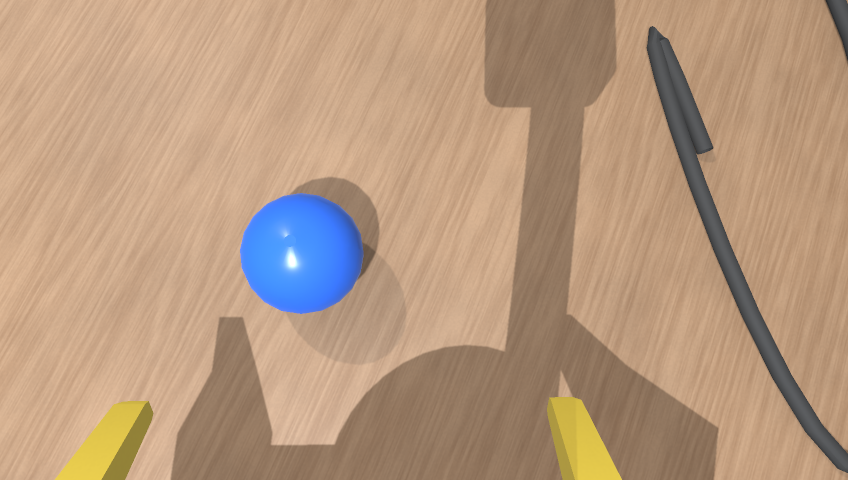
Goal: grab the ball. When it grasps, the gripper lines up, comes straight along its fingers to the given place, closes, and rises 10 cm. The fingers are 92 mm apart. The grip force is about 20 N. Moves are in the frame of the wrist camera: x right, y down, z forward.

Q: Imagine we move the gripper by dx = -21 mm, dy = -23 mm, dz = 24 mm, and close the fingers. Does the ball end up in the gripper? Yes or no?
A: No

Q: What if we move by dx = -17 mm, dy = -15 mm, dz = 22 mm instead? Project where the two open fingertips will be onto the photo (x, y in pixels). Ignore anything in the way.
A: (131, 325) and (469, 323)

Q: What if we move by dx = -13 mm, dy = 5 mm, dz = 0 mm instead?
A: (95, 427) and (493, 423)

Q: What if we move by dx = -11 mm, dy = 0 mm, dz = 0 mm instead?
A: (102, 407) and (500, 403)
